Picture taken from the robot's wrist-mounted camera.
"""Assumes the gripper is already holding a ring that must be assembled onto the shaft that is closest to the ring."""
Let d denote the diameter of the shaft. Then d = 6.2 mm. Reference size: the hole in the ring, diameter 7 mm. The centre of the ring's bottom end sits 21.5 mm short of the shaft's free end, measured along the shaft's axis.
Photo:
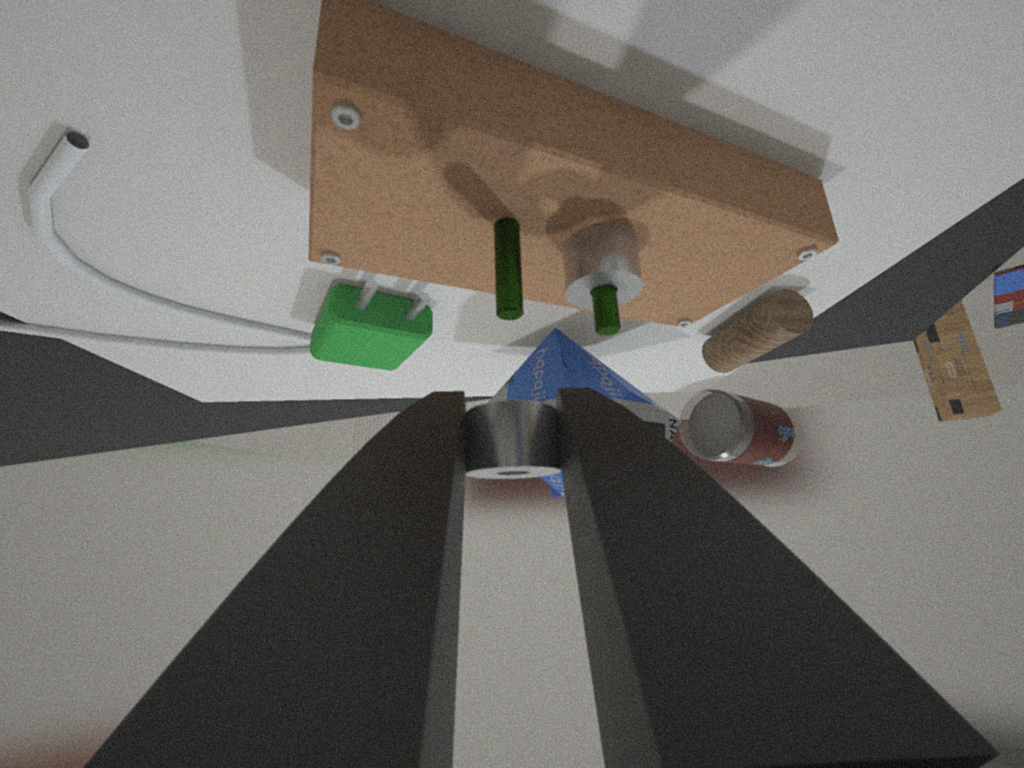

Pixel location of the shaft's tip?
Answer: (509, 315)

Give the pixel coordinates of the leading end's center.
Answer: (511, 411)

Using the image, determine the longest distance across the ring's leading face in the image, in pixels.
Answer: 91

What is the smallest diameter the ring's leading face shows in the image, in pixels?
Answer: 22

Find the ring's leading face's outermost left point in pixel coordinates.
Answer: (465, 413)

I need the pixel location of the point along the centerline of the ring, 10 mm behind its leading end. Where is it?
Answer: (512, 459)

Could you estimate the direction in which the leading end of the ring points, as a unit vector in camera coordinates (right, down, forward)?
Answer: [-0.03, -0.95, 0.30]

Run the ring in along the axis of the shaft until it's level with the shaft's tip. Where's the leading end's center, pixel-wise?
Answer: (508, 319)

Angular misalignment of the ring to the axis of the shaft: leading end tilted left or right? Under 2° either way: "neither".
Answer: neither

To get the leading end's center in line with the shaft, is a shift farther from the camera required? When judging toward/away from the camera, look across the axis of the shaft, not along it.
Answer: no

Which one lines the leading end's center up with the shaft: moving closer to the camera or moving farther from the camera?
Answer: closer
